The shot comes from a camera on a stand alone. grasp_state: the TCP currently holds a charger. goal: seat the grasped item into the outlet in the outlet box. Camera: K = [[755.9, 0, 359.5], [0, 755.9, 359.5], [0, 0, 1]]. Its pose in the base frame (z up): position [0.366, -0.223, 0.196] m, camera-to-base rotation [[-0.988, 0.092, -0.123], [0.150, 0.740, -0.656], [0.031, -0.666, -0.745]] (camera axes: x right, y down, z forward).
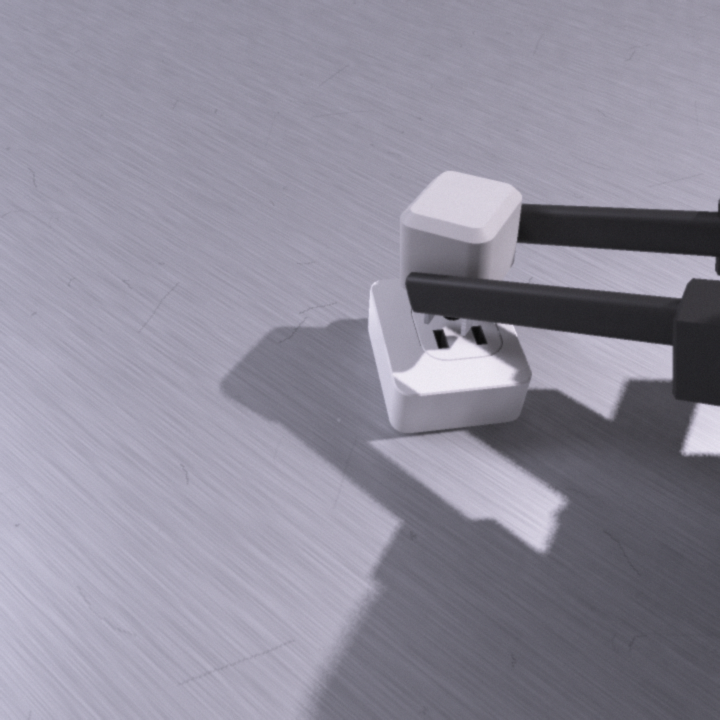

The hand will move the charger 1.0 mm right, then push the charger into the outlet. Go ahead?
Not yet. Tilt the charger's upper end 5° right and 5° closer to the camera, pivoting on its tip. Turn it 38° counterclockwise, as seen from its upper end. Then make that move, and guide it straight in.

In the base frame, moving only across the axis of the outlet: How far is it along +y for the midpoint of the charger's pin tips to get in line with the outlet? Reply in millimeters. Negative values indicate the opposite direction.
0.8

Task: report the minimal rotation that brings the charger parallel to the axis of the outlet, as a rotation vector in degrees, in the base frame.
[-6, -3, 0]

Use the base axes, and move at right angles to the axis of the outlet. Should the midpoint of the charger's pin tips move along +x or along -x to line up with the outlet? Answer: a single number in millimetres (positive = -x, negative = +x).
0.8

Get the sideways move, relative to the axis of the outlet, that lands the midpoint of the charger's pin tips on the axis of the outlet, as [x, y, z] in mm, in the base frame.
[-0.8, 0.8, 0.0]
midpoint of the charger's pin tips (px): (454, 315)
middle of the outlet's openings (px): (456, 325)
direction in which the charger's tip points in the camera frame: [0.03, 0.74, 0.67]
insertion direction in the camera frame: [-0.03, 0.67, 0.75]
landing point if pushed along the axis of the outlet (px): (453, 324)
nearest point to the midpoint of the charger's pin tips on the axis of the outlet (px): (457, 317)
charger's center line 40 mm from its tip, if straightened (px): (472, 216)
